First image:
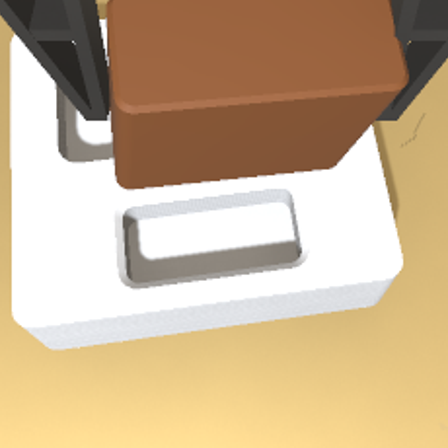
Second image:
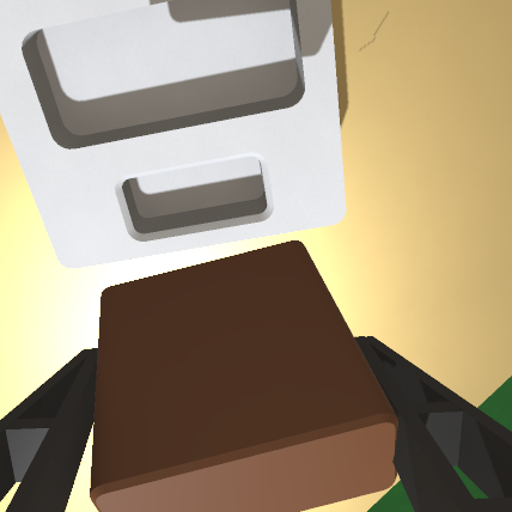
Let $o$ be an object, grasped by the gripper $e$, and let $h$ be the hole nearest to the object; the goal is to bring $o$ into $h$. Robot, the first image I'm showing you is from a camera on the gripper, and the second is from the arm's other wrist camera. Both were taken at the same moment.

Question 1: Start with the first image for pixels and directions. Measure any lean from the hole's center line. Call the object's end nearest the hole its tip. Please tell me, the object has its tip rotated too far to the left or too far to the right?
Too far to the left.
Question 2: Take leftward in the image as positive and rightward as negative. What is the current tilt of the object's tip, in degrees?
7°
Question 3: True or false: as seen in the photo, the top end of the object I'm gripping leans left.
False
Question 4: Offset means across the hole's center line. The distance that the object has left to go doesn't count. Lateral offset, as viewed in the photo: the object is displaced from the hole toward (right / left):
Right
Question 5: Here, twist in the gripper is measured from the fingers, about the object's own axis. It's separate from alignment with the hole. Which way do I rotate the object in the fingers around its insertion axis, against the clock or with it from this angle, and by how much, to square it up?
With the clock, 8°
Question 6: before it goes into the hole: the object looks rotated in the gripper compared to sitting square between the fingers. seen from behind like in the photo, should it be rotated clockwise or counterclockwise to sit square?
clockwise
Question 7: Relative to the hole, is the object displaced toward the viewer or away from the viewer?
Away from the viewer
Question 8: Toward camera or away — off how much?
2.4 mm away from the camera.
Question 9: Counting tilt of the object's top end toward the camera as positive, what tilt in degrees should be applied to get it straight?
-6°
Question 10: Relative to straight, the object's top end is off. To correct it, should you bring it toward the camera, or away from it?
away
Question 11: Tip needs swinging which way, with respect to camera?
Toward the camera.
